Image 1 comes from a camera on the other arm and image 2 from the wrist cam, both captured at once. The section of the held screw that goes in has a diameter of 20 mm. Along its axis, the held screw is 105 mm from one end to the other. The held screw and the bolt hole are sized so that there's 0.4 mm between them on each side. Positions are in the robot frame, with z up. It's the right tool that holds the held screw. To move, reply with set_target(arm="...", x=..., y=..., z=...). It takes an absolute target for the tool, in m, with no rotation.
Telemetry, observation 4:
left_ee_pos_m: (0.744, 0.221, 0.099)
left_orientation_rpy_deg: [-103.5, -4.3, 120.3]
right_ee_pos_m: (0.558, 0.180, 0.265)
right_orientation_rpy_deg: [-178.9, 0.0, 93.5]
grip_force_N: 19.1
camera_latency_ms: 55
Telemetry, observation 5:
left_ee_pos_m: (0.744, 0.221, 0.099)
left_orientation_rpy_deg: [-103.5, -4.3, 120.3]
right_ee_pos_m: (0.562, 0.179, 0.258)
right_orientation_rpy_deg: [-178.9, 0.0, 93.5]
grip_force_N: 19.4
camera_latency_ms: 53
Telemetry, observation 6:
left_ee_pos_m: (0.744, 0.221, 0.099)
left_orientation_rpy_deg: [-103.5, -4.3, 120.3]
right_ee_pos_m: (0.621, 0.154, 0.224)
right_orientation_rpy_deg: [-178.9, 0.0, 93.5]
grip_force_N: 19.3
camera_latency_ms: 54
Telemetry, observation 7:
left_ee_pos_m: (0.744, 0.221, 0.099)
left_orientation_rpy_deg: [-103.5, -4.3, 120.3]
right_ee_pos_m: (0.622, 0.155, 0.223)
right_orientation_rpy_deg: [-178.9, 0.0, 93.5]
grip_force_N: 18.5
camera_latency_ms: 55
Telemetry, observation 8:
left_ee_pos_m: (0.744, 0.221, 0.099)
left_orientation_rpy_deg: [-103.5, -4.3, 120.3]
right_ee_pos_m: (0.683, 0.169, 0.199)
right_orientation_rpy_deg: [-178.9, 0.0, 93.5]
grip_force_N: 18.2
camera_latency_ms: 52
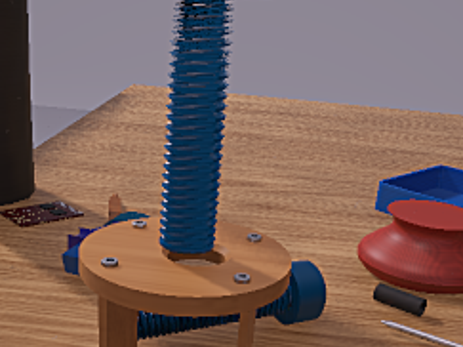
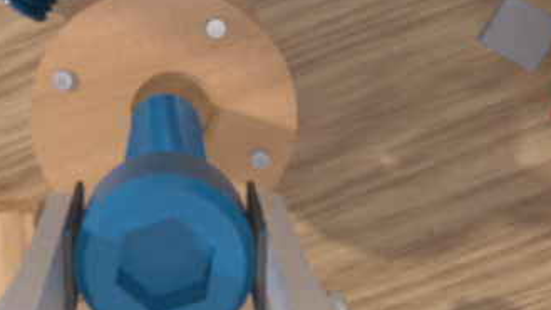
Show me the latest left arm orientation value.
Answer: [-103.5, -4.3, 120.3]
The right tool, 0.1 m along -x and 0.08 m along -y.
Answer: set_target(arm="right", x=0.583, y=0.089, z=0.199)
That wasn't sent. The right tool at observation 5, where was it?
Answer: (0.562, 0.179, 0.258)
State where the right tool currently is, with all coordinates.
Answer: (0.683, 0.169, 0.199)
